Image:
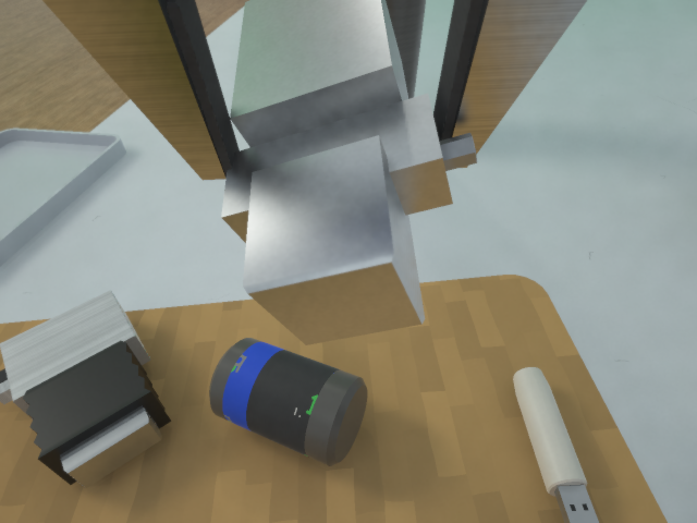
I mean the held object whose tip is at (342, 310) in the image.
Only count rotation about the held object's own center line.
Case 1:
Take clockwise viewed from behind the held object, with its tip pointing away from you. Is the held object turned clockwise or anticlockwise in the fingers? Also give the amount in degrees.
18° clockwise
